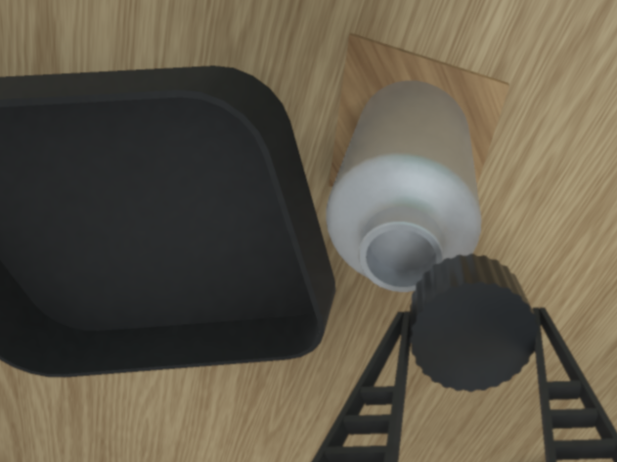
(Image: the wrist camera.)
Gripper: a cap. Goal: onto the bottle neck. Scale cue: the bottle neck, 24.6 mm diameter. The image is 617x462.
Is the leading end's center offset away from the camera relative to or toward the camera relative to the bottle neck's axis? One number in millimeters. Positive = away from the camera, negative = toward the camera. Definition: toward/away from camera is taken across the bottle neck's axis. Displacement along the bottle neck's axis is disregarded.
5.1

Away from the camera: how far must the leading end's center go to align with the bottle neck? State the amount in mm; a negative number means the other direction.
-5.1

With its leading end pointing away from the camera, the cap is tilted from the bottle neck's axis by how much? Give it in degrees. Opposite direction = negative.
11

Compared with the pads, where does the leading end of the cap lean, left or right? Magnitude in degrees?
8 deg left

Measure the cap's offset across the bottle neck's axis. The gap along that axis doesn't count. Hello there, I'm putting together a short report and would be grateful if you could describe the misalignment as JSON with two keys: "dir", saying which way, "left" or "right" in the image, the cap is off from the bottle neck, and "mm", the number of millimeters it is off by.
{"dir": "right", "mm": 18.9}
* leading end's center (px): (467, 306)
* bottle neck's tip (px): (401, 259)
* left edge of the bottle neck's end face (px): (359, 258)
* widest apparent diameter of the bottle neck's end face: 83 px
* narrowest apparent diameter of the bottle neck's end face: 67 px
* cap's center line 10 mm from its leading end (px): (472, 325)
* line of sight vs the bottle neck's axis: 34 deg
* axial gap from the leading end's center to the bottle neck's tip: 15.0 mm
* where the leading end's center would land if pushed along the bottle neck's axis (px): (465, 274)
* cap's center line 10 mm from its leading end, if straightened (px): (469, 331)
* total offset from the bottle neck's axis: 19.5 mm
